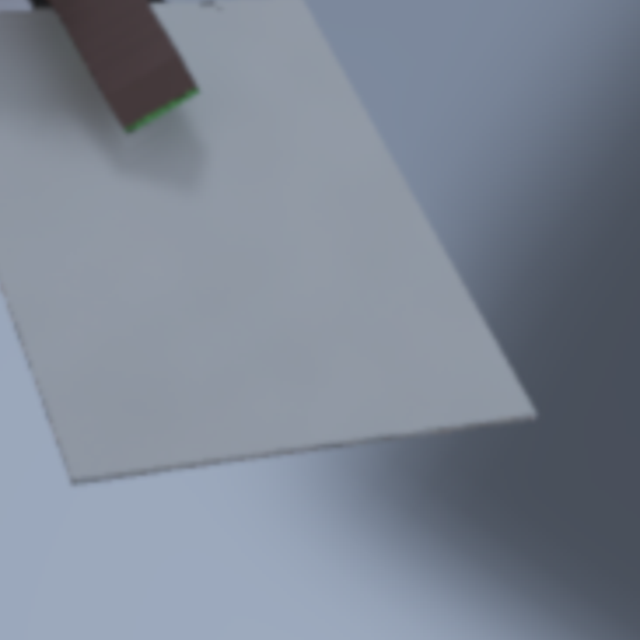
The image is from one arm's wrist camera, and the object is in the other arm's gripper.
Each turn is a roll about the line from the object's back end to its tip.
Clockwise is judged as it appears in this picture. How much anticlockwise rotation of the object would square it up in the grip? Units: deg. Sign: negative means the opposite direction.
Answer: +28
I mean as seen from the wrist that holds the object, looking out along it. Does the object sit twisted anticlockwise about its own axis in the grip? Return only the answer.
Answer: yes
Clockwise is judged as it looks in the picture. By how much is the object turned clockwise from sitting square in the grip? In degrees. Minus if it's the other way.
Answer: +28
